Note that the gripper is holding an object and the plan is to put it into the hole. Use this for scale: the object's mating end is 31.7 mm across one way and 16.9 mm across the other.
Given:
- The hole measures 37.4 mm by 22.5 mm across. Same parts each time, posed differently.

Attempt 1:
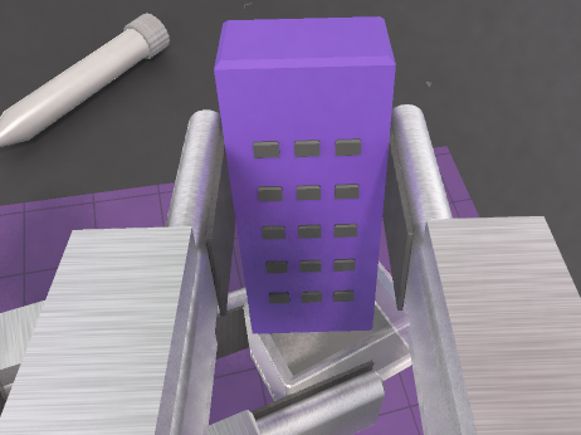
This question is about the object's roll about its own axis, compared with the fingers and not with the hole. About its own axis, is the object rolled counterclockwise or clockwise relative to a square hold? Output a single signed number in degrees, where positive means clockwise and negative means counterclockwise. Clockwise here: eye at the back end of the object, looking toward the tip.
0

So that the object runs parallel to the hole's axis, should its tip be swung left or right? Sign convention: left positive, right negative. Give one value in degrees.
0

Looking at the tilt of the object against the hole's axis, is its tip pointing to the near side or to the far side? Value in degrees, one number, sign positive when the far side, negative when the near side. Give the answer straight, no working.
0
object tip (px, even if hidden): [311, 307]
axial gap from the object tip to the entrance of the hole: 8 mm

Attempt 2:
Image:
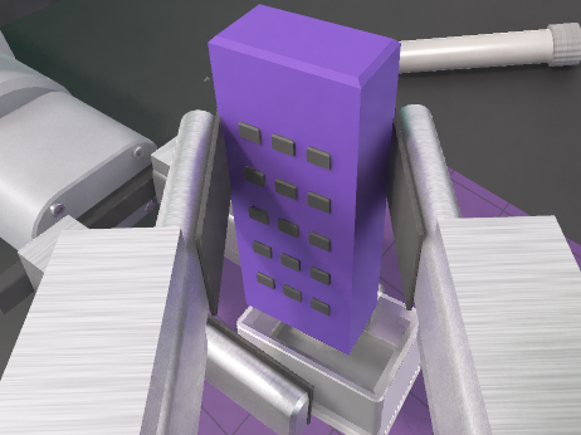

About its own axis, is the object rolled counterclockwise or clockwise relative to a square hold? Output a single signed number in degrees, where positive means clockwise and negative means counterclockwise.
31

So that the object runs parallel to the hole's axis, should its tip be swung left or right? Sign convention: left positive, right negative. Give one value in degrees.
-2

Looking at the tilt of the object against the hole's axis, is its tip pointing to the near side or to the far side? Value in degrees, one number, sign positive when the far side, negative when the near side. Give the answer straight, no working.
2
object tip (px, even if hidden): [311, 307]
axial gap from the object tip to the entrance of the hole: 1 mm

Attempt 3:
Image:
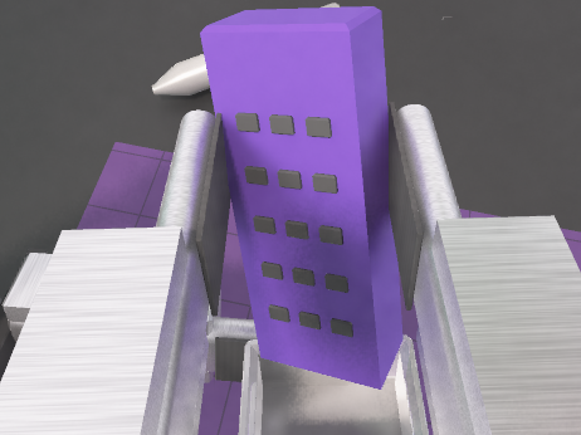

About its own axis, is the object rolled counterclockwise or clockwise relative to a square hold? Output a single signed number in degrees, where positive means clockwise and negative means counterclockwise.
26

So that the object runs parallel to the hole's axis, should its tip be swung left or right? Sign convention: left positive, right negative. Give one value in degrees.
6

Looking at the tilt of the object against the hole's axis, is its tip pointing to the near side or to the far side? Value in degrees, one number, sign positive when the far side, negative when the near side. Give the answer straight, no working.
-17
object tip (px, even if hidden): [332, 352]
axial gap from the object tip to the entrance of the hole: 5 mm

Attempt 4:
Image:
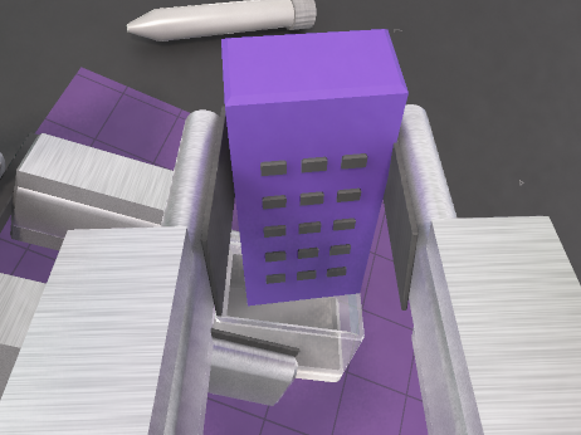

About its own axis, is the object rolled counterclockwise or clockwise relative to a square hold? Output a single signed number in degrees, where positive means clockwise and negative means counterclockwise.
-6

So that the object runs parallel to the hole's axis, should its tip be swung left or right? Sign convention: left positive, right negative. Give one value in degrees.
9

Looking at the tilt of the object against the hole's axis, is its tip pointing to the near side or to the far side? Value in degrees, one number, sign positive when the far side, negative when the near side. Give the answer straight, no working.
15
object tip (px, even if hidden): [300, 273]
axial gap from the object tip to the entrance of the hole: 11 mm
